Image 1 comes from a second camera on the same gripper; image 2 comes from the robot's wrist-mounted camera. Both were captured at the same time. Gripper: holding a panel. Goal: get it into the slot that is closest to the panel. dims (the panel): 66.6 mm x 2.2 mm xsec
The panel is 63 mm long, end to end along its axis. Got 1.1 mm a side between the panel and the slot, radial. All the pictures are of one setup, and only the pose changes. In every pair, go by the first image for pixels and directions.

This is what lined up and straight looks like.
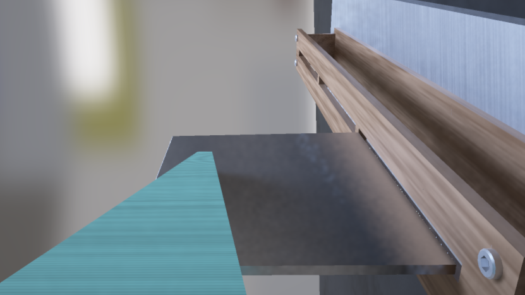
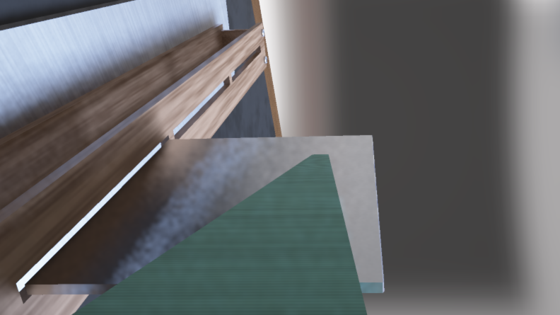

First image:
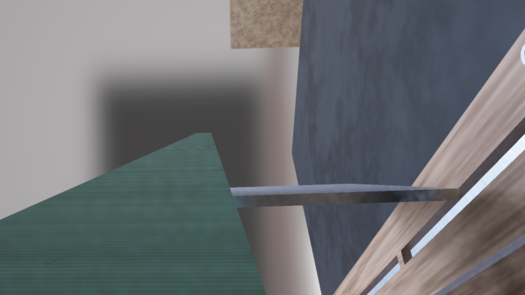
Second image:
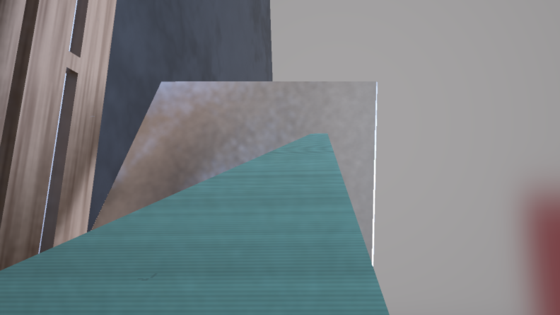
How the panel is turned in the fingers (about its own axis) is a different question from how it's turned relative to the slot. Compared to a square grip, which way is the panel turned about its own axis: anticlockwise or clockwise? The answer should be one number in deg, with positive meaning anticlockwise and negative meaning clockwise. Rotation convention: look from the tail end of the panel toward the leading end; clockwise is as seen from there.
27.6
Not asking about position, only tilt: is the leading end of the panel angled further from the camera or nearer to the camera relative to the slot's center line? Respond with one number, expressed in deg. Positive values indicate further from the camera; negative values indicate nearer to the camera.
1.9
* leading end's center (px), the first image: (389, 189)
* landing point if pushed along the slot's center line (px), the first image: (420, 188)

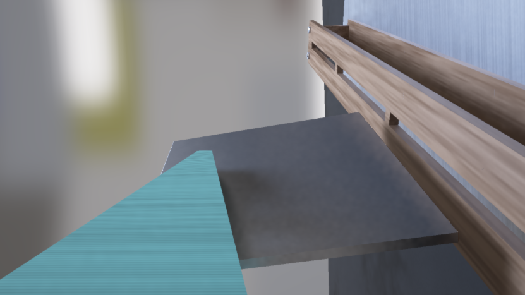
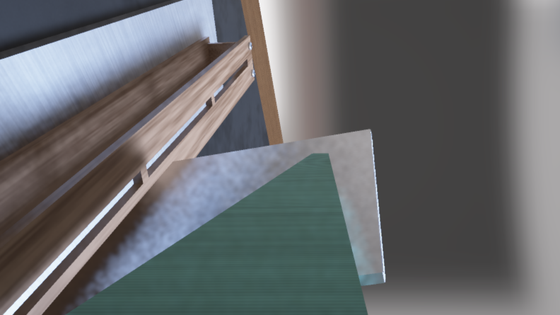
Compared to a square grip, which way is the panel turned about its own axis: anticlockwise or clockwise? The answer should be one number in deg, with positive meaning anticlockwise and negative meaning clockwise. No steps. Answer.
0.0
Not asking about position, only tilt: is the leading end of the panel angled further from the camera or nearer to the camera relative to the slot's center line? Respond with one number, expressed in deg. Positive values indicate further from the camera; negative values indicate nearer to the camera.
-4.1
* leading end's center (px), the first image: (394, 158)
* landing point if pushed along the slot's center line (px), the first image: (425, 157)

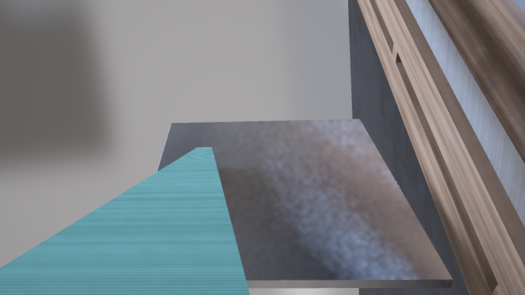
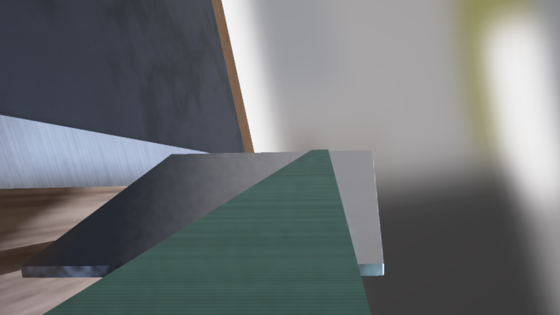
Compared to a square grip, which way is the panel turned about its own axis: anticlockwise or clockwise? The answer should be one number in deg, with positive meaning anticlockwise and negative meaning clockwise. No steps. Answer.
-7.2
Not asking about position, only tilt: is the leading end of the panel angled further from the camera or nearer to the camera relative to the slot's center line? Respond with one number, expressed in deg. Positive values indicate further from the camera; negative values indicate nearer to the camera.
6.6
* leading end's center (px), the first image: (393, 180)
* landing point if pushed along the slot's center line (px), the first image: (430, 177)
